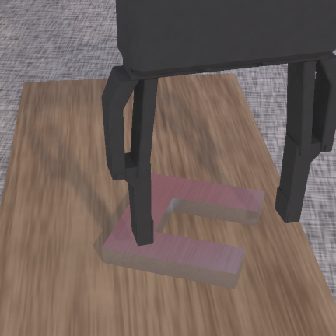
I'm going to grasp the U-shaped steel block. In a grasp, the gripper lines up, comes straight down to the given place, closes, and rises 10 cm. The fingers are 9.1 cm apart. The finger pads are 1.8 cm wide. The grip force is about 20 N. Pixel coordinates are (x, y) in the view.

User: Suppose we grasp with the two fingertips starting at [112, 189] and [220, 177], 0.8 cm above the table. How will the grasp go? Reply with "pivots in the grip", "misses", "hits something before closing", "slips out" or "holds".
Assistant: slips out
